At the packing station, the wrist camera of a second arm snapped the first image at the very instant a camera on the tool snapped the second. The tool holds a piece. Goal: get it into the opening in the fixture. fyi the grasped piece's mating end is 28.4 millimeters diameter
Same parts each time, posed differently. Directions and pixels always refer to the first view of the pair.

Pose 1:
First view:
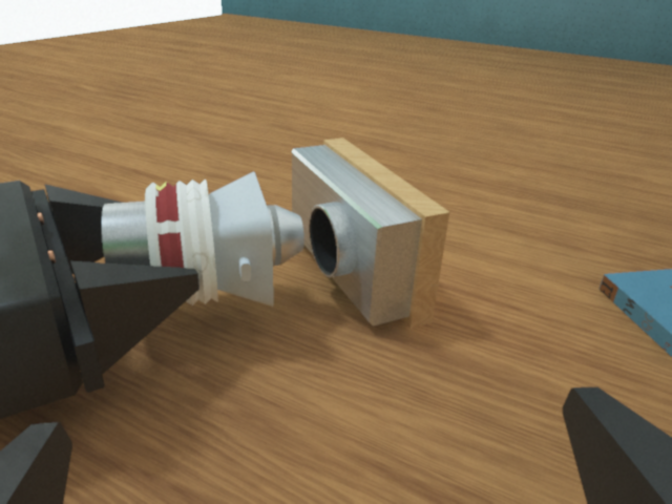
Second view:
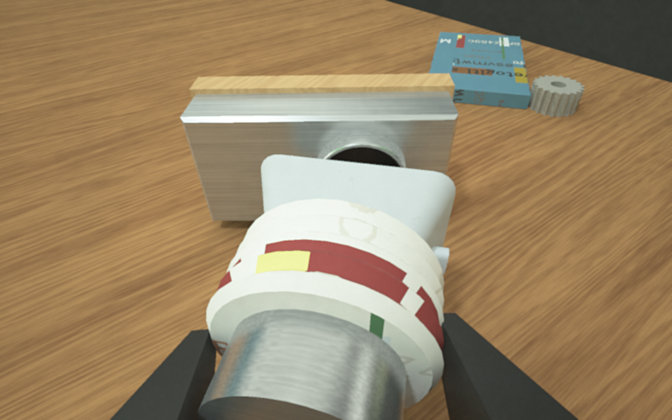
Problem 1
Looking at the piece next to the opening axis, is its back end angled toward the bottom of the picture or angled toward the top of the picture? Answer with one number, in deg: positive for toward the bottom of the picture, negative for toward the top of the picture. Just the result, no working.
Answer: -5.0
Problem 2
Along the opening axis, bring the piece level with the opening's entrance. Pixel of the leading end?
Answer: (323, 228)
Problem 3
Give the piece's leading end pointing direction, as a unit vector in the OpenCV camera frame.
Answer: [0.96, -0.10, 0.24]

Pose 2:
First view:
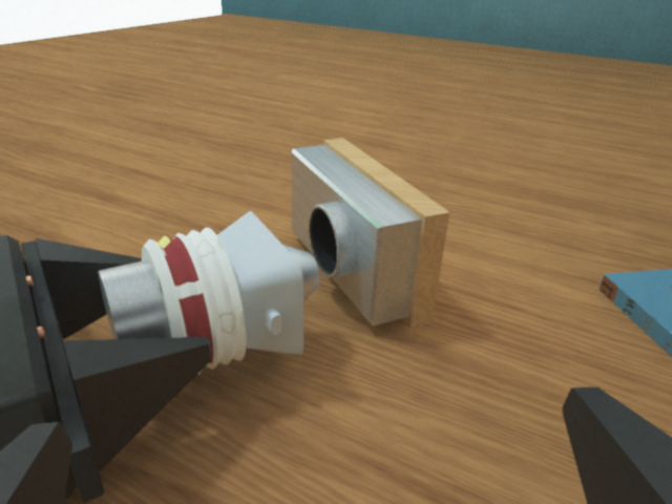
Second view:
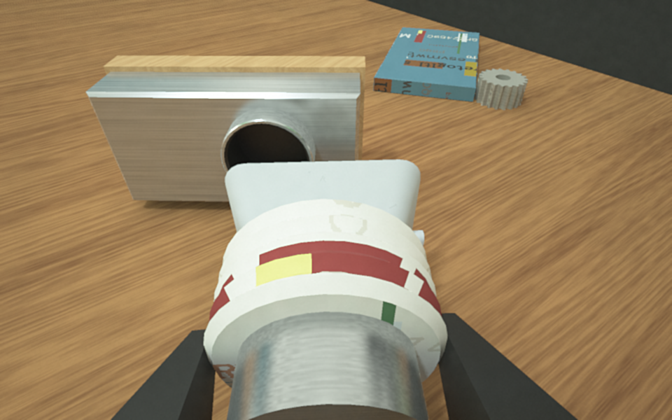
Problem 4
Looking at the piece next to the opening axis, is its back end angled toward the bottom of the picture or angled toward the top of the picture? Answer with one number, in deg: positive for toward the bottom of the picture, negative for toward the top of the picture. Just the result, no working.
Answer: 2.5
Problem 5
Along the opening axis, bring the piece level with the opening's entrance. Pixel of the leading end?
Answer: (343, 263)
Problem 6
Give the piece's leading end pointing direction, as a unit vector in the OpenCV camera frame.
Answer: [0.87, -0.22, 0.43]
